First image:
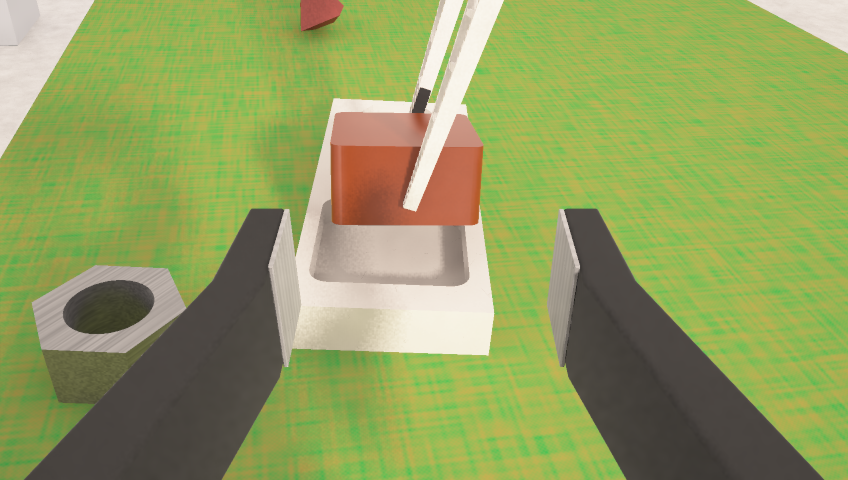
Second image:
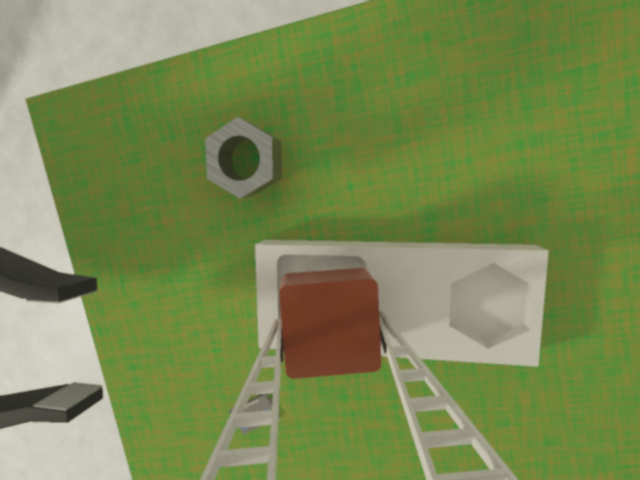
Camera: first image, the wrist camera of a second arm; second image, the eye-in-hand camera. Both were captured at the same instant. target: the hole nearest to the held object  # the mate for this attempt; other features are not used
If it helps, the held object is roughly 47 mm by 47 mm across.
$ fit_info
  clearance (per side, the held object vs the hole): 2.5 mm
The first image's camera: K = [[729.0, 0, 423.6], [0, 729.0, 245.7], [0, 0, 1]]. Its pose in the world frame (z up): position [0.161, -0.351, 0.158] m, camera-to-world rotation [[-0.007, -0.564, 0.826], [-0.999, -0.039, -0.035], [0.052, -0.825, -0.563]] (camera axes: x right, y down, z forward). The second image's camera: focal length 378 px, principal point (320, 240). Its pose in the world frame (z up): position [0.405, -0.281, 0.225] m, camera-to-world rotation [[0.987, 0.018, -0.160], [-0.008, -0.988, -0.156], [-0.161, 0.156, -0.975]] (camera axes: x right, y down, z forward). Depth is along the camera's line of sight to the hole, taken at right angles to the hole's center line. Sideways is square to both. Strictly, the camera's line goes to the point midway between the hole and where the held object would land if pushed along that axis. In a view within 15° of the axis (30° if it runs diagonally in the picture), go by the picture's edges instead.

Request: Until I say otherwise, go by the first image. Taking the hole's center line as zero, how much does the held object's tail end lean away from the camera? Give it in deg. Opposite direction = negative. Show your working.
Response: If it were straight, the held object would be seen about 59° from end-on
It's seen about 71° from end-on
Its tail end leans 71 - 59 = 12° further from the camera, so its leading end points nearer to the camera
Final answer: 12

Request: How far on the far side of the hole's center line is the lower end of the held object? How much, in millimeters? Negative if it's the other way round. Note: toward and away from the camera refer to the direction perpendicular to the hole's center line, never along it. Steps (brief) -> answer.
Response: The first image: leading end at (402, 201), hole at (391, 238)
The second image: leading end at (327, 312), hole at (321, 299)
Let g be the gap along the axis, d the offset away from the first image's camera, and s the offset to the right in the first image
s ≈ 3.4 mm
In the first image it looks 13.0 mm out along the axis: 0.83 g + 0.56 d = 13.0
In the second image it looks 6.6 mm across the axis (right is positive): 0.89 d + 0.45 s = 6.6
Solving: g = 11.8 mm, d = 5.7 mm
Final answer: 5.7

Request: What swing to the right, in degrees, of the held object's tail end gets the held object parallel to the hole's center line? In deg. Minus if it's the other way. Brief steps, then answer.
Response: Leading end at (402, 201)
20 mm back along its center line: (403, 144)
If it were straight, that would be at (404, 148)
The difference has a component of 1.0 px to the left
At about 3.02 px/mm, that's 1.0 / 3.02 = 0.3 mm
Its tail end leans asin(0.3 / 20) = 1° that way, so its leading end points to the right
Final answer: 1

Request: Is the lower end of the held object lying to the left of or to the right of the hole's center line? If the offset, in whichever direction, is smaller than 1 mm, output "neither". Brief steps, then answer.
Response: Leading end at (402, 201), hole at (391, 238)
Gap along the axis ≈ 11.9 mm
Pushed straight in, it lands at (401, 229)
Its miss has a component of 9.6 px to the right
Scale that way ≈ 2.86 px/mm
Offset = 9.6 / 2.86 = 3.4 mm
Final answer: Right

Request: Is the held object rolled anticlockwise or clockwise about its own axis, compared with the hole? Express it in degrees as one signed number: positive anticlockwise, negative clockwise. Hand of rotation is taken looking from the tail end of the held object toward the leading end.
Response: 3

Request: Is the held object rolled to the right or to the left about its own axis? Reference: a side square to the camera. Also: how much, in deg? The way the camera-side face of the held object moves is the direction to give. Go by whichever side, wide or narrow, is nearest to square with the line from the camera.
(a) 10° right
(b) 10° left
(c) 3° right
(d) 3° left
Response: c

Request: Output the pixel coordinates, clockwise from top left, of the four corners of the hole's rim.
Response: (324, 197), (462, 203), (470, 287), (306, 281)

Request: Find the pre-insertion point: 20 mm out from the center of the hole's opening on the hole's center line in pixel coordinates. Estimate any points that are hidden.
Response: (393, 188)

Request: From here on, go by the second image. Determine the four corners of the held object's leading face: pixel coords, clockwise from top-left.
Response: (281, 273), (368, 267), (372, 349), (288, 356)

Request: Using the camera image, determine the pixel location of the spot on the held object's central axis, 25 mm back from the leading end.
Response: (331, 329)

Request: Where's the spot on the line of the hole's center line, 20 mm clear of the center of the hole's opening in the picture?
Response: (314, 310)

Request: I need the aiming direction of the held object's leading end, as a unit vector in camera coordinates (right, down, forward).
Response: [-0.04, -0.14, 0.99]

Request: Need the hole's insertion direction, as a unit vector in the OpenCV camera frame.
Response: [0.16, -0.16, 0.97]

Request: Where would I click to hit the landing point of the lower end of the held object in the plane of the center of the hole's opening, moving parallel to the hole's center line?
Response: (330, 305)

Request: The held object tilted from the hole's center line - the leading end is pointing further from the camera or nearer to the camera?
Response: Further

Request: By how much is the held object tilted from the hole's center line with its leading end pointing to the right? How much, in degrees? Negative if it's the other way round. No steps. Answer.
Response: -10

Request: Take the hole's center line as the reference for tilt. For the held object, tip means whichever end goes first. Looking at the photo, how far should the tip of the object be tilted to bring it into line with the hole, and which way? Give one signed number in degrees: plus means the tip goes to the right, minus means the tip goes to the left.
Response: 10°
